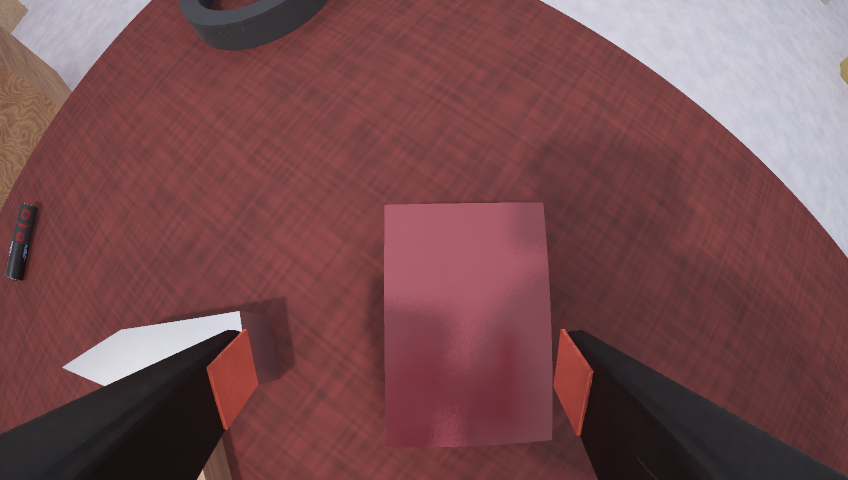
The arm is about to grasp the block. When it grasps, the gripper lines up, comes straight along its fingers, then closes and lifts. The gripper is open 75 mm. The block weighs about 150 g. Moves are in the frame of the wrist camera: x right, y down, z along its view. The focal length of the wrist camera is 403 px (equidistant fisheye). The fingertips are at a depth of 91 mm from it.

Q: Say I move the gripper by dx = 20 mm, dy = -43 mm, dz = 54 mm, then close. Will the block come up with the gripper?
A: Yes

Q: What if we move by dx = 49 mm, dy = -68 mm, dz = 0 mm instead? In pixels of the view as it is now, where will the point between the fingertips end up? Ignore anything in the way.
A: (595, 86)

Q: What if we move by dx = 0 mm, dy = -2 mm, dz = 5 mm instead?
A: (401, 350)
